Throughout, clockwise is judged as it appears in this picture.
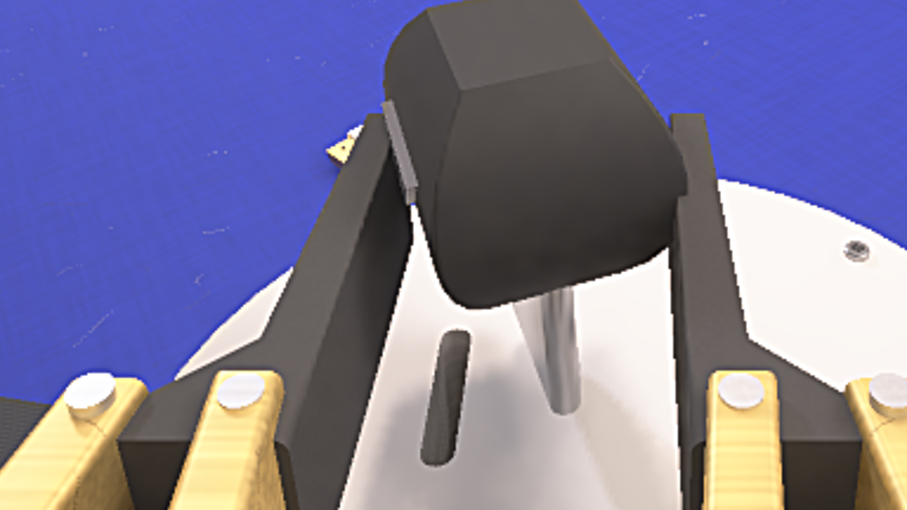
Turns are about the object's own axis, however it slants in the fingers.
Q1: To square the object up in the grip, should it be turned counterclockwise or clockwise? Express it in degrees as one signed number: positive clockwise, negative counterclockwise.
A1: 20
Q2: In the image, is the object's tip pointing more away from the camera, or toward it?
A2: away
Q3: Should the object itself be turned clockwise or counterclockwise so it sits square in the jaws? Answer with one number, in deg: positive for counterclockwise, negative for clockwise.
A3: -20
